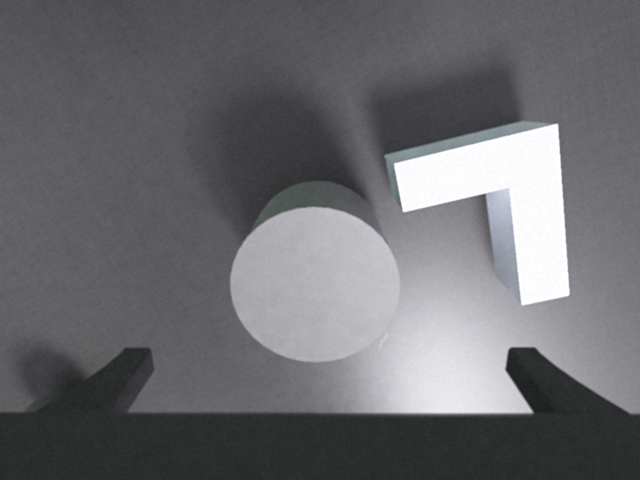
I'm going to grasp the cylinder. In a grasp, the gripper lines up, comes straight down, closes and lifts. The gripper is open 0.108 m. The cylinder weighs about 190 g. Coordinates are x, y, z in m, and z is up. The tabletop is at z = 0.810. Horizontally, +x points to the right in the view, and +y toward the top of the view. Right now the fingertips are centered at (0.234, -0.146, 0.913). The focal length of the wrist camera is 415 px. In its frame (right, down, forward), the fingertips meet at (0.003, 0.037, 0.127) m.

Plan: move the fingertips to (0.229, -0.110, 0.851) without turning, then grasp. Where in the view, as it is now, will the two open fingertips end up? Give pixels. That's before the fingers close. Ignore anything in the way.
(188, 200) and (445, 198)

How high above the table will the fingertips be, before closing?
0.041 m

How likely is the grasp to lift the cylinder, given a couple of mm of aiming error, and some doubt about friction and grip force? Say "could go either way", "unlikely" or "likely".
unlikely

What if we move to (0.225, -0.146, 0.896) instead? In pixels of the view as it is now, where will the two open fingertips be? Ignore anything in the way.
(146, 331) and (459, 330)

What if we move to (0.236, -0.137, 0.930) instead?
(130, 370) and (544, 370)

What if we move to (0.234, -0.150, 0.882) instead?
(187, 320) and (470, 319)

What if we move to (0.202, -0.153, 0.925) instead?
(33, 403) and (408, 404)

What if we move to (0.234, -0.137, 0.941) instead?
(100, 398) and (561, 398)
